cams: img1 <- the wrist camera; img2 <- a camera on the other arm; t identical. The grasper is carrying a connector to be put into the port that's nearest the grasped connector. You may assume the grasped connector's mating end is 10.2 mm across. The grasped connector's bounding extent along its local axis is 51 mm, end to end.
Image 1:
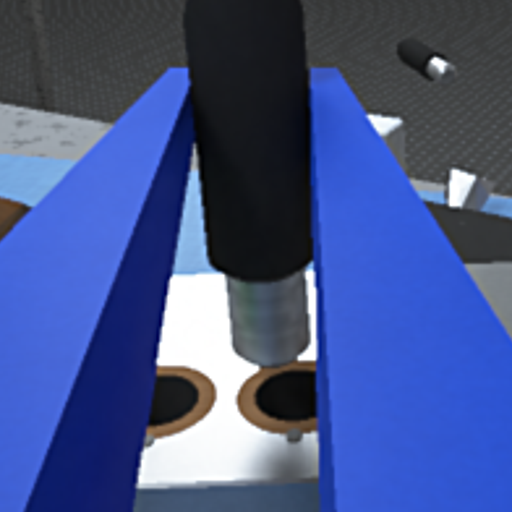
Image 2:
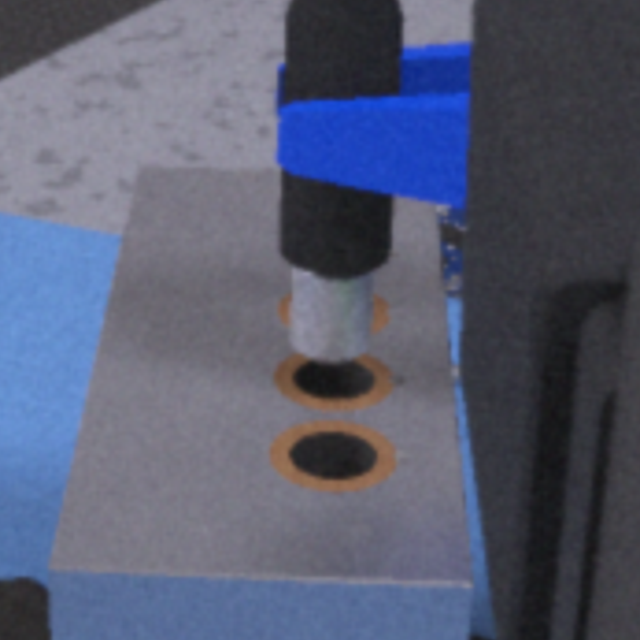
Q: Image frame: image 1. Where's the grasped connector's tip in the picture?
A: [272, 351]

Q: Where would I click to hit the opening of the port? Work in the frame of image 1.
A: [296, 394]

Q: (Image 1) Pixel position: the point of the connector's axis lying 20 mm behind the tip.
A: [259, 205]

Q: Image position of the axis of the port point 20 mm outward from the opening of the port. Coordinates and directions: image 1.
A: [285, 251]

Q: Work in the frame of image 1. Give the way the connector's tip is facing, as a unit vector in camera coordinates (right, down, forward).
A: [0.07, 0.96, 0.28]

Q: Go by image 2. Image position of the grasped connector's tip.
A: [330, 349]

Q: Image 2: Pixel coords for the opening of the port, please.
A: [334, 379]

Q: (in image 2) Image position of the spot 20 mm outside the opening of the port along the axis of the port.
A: [340, 238]

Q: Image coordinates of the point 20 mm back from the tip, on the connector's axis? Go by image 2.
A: [336, 205]

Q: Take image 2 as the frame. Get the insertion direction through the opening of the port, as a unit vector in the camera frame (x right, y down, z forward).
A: [-0.02, 0.89, 0.46]

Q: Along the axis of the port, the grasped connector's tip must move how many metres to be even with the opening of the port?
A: 0.0058 m

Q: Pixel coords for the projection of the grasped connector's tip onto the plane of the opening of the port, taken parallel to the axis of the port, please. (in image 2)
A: [328, 389]

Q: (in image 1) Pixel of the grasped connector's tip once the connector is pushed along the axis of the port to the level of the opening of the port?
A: [275, 392]

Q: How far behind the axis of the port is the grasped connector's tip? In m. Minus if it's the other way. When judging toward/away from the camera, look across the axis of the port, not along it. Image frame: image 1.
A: 0.0010

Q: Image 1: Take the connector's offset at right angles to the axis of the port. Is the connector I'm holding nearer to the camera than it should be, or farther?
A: It's farther than it should be.

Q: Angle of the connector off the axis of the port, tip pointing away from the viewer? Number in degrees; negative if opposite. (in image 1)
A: 0
